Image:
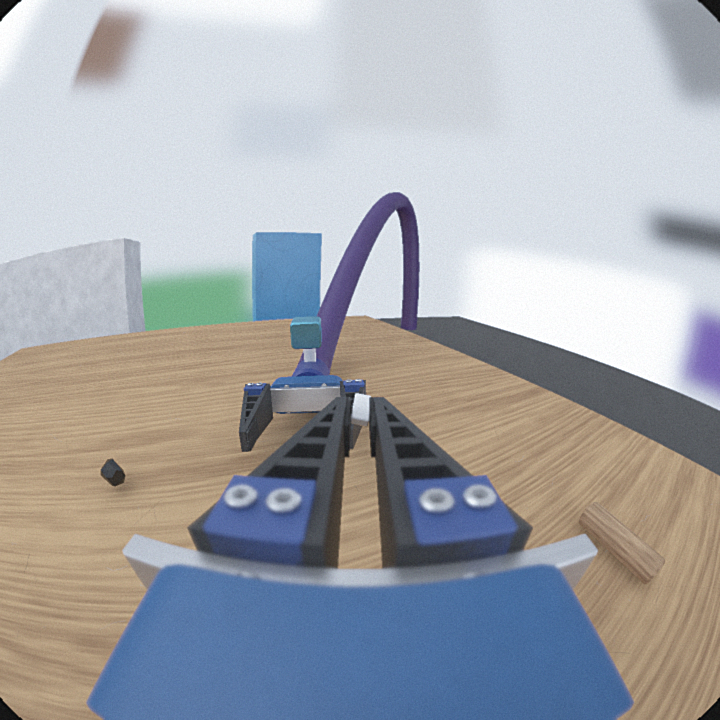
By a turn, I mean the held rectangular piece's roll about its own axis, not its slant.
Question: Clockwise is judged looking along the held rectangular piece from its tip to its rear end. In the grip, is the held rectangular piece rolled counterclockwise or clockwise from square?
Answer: Counterclockwise
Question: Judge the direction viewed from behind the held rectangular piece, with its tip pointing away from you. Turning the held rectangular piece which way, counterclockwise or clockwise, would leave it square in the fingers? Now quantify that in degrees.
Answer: Counterclockwise, 11 degrees
